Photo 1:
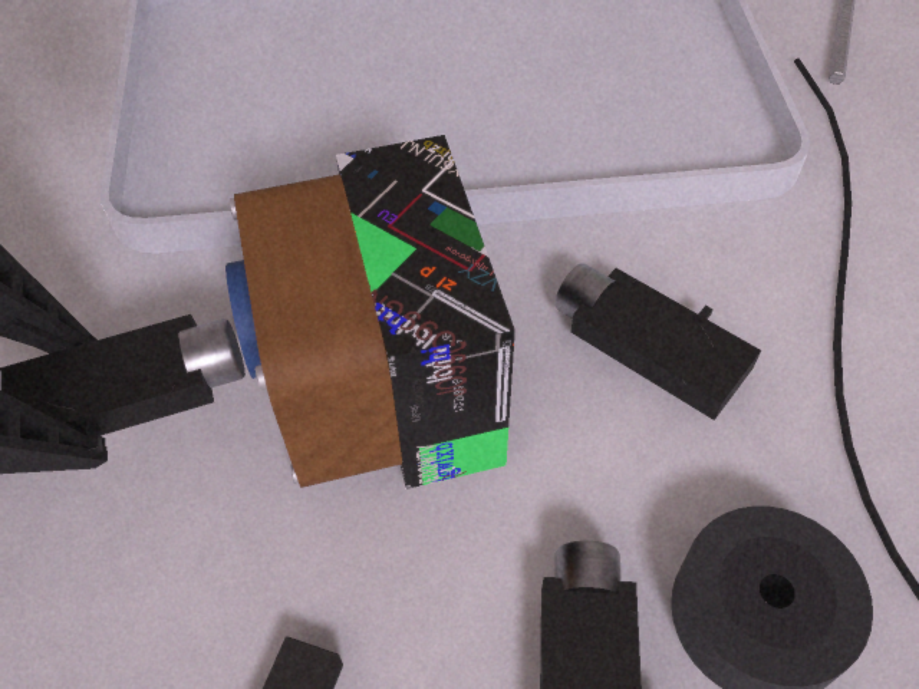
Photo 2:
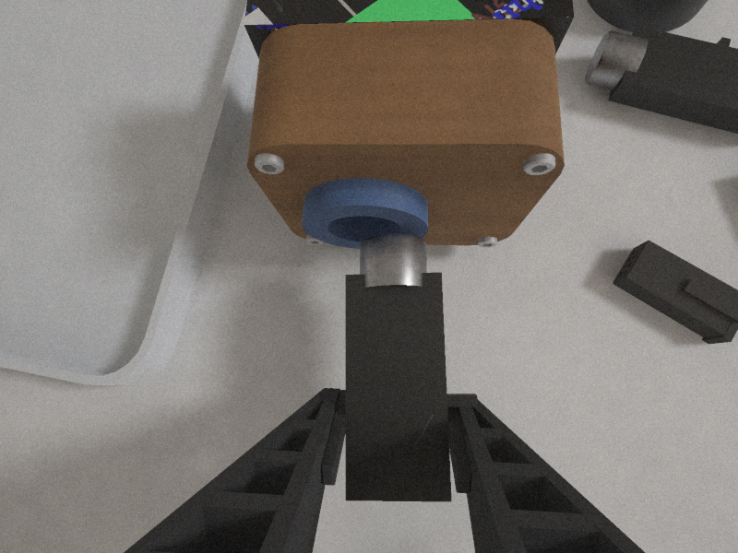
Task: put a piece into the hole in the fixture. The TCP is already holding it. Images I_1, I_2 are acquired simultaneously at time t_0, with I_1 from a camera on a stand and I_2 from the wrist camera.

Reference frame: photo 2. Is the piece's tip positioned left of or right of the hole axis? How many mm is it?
right, 6.4 mm
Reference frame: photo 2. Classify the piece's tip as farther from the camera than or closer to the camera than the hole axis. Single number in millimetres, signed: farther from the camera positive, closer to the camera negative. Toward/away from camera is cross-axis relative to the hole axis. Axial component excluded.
1.4
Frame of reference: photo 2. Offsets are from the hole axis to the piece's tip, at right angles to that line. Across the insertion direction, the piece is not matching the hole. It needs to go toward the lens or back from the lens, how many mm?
Toward the lens, 1.4 mm.
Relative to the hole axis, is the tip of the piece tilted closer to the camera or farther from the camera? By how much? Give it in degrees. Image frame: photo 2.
closer, 3°
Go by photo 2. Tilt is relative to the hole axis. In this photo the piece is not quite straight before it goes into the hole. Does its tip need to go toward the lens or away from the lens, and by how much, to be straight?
Away from the lens, 3°
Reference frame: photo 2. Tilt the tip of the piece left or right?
Right
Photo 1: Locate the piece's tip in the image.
[235, 348]
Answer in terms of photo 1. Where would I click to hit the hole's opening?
[240, 321]
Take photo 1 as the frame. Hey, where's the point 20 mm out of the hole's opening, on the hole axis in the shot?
[156, 338]
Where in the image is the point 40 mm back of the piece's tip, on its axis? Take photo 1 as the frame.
[68, 396]
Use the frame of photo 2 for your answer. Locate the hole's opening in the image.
[365, 230]
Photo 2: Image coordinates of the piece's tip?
[392, 242]
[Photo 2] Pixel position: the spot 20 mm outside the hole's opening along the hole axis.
[361, 317]
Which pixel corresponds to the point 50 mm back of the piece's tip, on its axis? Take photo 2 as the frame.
[397, 475]
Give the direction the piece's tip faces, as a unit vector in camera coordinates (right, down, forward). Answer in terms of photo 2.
[-0.01, -0.98, 0.18]
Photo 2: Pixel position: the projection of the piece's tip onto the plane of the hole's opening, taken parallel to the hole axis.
[392, 233]
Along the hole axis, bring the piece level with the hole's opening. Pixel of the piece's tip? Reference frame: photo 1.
[244, 346]
